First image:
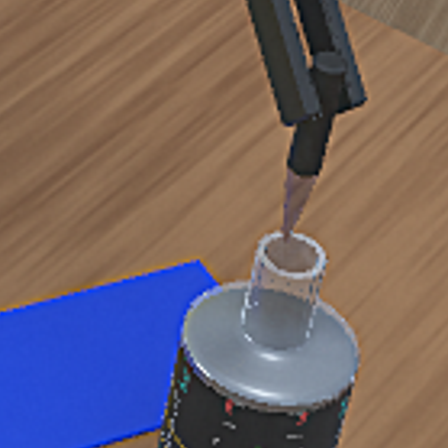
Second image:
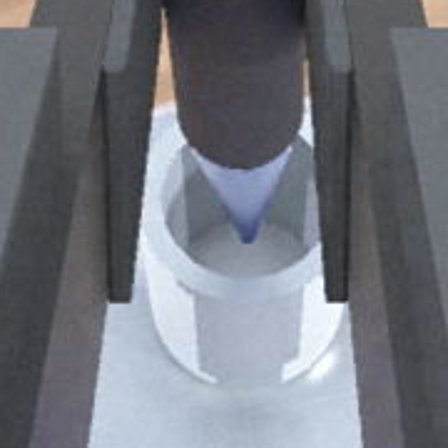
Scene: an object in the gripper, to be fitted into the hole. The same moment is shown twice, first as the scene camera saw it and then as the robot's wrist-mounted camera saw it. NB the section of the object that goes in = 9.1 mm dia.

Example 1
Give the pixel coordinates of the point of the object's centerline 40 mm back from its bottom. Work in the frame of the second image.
(236, 29)

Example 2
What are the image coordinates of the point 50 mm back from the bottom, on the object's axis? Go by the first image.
(321, 97)

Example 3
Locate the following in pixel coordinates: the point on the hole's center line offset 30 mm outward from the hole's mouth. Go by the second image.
(246, 49)

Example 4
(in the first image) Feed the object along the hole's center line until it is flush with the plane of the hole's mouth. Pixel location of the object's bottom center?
(283, 245)

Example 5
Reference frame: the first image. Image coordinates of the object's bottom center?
(284, 240)

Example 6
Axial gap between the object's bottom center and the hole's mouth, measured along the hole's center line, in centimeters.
0.18 cm

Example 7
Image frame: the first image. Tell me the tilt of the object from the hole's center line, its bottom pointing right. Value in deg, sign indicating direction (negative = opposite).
-1

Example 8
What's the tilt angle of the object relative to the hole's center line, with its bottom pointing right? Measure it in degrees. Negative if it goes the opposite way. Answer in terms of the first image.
-1

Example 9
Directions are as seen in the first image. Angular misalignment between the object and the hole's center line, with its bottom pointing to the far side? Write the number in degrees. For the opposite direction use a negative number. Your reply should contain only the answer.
-1

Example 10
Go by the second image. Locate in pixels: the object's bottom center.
(247, 234)

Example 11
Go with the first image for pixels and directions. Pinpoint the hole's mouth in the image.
(292, 254)

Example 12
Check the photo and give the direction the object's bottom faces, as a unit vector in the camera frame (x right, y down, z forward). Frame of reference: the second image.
[0.01, 0.48, 0.88]

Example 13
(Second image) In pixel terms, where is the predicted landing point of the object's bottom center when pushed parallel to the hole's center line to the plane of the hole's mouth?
(247, 242)

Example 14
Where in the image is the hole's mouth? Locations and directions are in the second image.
(246, 196)

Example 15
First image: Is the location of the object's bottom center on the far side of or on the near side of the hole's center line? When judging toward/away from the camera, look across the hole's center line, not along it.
Far side

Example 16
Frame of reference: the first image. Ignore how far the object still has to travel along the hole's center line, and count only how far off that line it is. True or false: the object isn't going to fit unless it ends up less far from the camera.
True

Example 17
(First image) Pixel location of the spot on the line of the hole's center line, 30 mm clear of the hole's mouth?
(312, 171)
